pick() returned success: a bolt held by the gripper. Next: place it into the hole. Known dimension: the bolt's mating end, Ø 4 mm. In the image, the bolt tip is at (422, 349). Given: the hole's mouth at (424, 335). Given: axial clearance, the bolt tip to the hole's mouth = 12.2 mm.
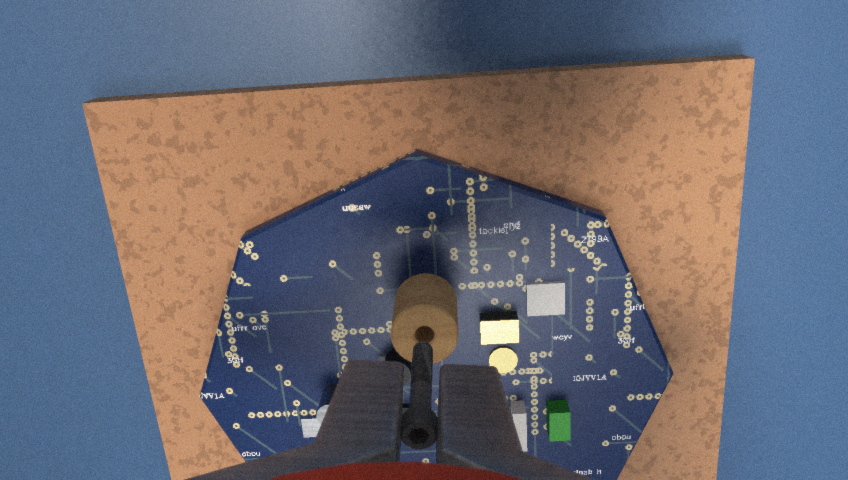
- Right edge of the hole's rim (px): (434, 336)
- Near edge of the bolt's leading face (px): (423, 340)
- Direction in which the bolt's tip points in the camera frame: [0.02, -0.40, 0.91]
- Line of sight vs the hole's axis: 28.5°
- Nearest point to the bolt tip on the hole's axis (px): (423, 365)
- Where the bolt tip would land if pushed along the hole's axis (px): (424, 320)
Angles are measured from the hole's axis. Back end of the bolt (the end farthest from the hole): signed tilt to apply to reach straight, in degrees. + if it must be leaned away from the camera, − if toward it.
-2.9°
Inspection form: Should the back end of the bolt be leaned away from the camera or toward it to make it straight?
The back end should be leaned 2.9° toward the camera.
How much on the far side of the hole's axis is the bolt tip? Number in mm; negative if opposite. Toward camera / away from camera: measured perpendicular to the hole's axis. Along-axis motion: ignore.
-3.6
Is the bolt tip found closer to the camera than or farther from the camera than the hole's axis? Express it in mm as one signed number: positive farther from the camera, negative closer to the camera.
-3.6
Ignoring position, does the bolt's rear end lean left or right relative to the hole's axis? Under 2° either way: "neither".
neither
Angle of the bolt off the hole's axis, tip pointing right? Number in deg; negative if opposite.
0.1
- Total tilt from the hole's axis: 2.9°
